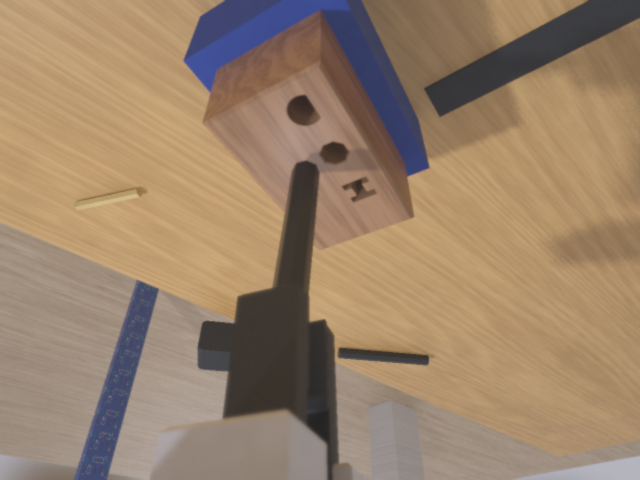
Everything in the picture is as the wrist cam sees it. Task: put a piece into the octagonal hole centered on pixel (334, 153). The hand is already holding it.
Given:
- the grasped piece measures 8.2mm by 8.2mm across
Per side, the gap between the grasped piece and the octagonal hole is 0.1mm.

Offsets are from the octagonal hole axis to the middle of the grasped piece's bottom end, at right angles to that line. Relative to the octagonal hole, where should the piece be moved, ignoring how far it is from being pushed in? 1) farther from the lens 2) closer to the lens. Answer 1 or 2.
2
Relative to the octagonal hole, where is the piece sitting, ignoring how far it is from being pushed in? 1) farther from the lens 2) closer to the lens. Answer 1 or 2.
1
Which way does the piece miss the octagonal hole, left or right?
left
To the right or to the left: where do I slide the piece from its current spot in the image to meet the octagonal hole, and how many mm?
To the right, 9 mm
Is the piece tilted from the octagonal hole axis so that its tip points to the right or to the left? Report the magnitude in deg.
right, 3.0°
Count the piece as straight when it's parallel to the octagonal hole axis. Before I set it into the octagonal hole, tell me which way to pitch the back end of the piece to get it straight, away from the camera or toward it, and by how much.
Away from the camera by 6.5°
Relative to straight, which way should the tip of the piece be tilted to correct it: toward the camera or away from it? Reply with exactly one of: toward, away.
toward
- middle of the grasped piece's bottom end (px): [305, 171]
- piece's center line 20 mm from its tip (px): [300, 212]
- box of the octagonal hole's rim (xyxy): [320, 142, 348, 164]
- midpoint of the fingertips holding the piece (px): [289, 313]
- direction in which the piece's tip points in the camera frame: [0.05, -0.68, 0.73]
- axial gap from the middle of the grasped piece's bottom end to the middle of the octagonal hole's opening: 5 mm
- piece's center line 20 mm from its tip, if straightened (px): [304, 218]
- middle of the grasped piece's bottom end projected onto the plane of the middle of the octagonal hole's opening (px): [306, 161]
